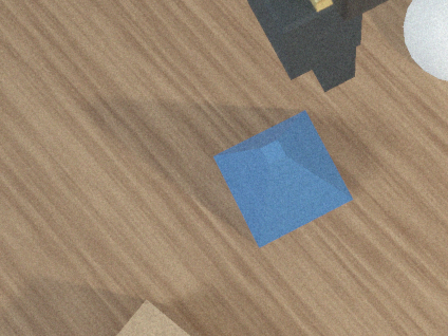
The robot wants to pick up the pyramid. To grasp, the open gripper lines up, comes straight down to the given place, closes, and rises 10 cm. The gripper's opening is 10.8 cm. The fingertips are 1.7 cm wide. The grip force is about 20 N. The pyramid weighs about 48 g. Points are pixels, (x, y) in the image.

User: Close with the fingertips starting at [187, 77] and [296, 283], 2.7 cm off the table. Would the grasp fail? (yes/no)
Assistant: no
